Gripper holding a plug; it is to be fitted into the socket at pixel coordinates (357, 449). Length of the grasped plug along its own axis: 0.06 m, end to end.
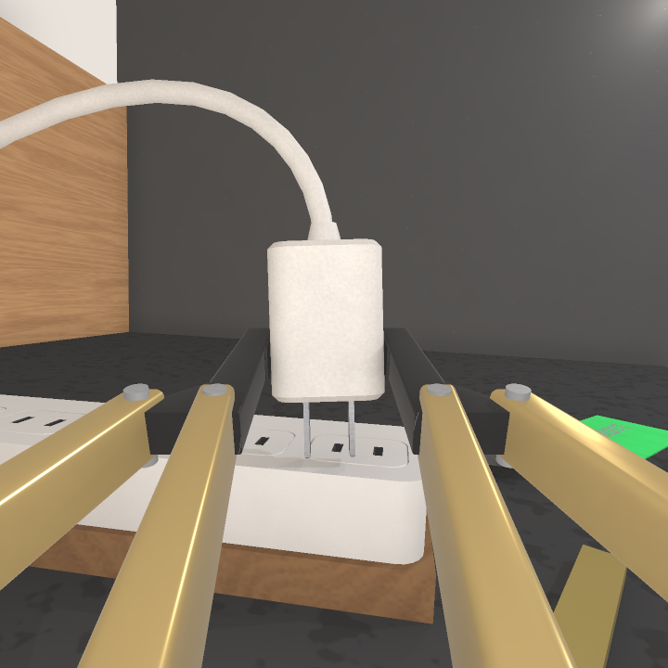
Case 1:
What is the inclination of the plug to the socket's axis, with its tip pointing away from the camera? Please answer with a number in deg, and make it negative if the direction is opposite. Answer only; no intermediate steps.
-3
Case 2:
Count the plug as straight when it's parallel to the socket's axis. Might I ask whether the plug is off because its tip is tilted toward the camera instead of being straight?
Yes
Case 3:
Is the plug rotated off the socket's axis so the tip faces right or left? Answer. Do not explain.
Right
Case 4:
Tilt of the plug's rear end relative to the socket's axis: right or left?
Left
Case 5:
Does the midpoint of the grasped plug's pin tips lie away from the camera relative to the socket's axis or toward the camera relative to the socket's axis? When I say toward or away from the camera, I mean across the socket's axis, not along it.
Toward
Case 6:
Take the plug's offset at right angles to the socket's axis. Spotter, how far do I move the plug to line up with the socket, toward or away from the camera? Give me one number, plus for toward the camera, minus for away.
-12 mm
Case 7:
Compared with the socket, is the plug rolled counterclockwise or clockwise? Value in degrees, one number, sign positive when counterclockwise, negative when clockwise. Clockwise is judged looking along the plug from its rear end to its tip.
+9
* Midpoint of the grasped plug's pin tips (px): (330, 454)
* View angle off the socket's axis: 71°
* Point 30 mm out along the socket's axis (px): (361, 354)
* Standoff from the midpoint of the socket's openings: 2 mm
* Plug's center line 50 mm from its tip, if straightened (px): (336, 279)
